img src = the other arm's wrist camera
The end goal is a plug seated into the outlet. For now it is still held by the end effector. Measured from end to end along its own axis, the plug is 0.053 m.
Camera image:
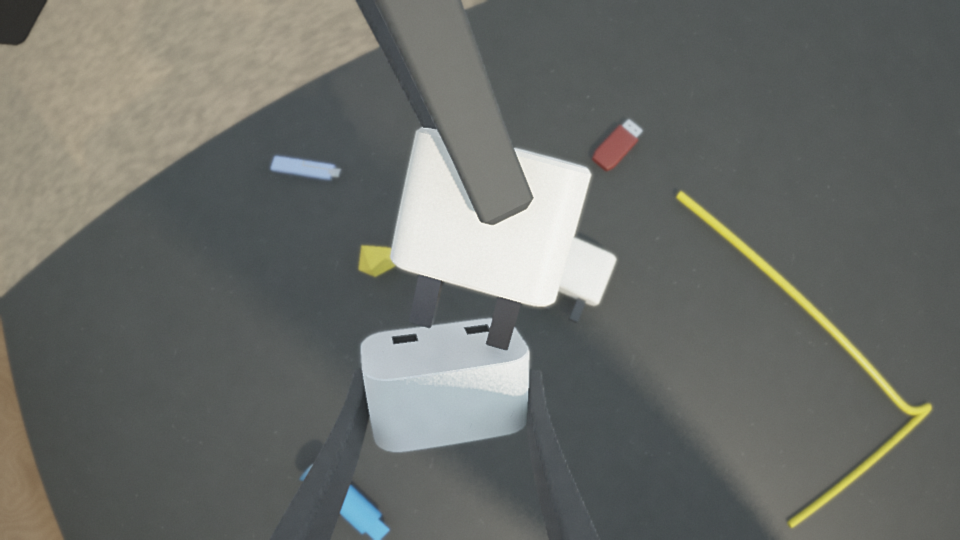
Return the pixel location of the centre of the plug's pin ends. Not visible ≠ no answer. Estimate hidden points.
x=458, y=334
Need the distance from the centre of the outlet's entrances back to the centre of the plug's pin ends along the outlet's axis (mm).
4.3 mm
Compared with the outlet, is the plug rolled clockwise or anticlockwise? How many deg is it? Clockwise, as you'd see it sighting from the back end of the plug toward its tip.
clockwise, 23 degrees
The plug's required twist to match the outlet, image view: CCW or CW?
CCW
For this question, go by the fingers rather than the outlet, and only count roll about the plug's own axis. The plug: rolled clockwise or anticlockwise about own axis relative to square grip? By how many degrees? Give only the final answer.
clockwise, 23 degrees
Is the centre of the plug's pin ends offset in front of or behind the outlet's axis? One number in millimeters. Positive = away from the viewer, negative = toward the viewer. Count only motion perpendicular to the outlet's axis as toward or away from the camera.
-9.4
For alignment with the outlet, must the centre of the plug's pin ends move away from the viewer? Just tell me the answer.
yes
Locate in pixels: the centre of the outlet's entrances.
x=441, y=334
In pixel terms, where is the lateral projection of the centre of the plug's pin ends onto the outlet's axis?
x=440, y=321
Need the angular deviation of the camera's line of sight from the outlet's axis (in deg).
63 degrees
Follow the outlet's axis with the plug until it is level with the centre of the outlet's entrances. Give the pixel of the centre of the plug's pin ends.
x=459, y=348
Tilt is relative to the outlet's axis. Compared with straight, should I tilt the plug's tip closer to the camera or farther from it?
Farther from the camera.
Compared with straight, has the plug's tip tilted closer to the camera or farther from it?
Closer to the camera.
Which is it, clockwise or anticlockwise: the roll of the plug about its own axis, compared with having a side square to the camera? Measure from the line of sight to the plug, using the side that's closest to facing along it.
clockwise
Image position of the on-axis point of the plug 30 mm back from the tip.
x=484, y=231
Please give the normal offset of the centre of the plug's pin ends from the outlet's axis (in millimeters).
10.6 mm
